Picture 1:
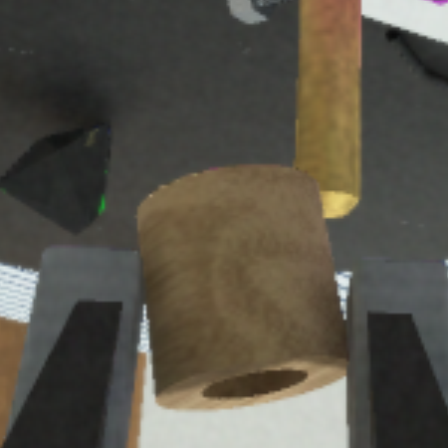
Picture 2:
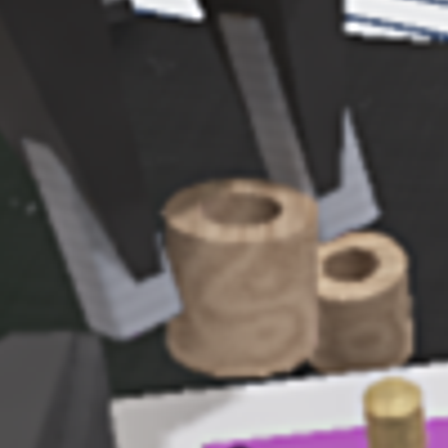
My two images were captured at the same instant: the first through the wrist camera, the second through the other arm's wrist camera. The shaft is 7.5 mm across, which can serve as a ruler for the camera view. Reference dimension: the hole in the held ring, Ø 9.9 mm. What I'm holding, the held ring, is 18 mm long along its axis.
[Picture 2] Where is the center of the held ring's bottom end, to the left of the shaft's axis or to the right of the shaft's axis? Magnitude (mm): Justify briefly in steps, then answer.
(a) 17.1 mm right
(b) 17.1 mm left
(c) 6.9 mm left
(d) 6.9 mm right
Leading end at (243, 342), shaft at (391, 387)
Gap along the axis ≈ 3.2 mm
Pushed straight on, it lands at (246, 363)
Its miss has a component of 140.7 px left
Scale that way ≈ 8.23 px/mm
Offset = 140.7 / 8.23 = 17.1 mm
So: b
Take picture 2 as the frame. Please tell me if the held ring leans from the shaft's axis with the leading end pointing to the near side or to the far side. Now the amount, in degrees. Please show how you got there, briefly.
If it were straight, the held ring would be seen about 51° from end-on
It's seen about 62° from end-on
Its tail end leans 62 - 51 = 11° to the far side, so its leading end points to the near side
So: near side, 11 degrees
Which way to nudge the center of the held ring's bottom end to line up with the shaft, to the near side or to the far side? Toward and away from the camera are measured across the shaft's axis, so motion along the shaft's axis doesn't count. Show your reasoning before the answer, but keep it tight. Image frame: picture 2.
Picture 2: leading end at (243, 342), shaft at (391, 387)
Picture 1: leading end at (228, 200), shaft at (325, 212)
Let g be the gap along the axis, d the offset away from picture 2's camera, and s the offset to the right in picture 2
s ≈ -17.1 mm
In picture 2 it looks 7.4 mm out along the axis: 0.76 g + 0.65 d + 0.03 s = 7.4
In picture 1 it looks -0.9 mm out along the axis: 0.97 g - 0.21 d + 0.14 s = -0.9
Solving: g = 3.3 mm, d = 8.3 mm
So: near side
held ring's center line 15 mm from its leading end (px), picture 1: (250, 352)
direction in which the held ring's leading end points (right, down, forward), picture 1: [-0.17, -0.85, 0.50]
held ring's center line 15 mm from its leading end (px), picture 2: (241, 231)
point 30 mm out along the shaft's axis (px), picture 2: (370, 185)
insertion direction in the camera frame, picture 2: [0.04, 0.79, 0.61]
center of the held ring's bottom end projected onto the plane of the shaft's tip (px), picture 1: (230, 168)
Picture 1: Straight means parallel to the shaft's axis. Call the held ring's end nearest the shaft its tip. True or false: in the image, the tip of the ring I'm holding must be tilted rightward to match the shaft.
True
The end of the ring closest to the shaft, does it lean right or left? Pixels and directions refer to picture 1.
It leans left.
